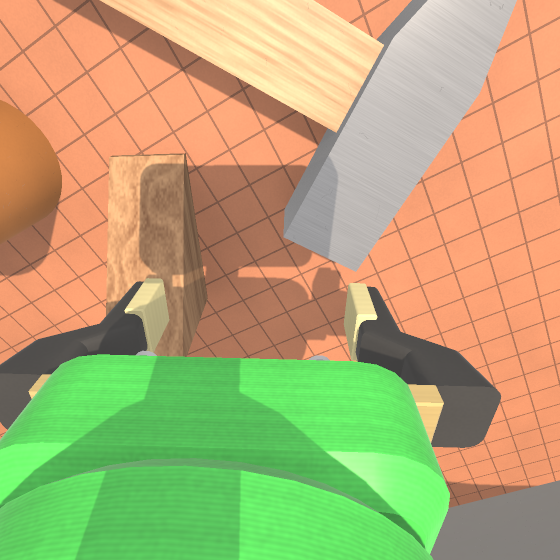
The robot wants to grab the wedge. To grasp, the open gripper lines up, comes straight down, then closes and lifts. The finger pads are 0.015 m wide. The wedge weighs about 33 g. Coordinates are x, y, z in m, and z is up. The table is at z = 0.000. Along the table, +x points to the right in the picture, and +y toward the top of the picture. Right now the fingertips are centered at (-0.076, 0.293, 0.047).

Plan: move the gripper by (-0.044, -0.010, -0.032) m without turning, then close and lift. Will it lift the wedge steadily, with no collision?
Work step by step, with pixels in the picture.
Open fingertips: (90, 277) and (232, 281)
Their height above the table: 0.015 m
Way in: clear.
The fingers overlap it by 0.027 m from their tips.
Width at the pads: 0.030 m
Once gripped, the pads press on it head-on.
Weight: about 33 g
Center of mass: (157, 270), 0.005 m horizontally from the middle of where it's gripped
The pads can hold that.
Answer: Yes.
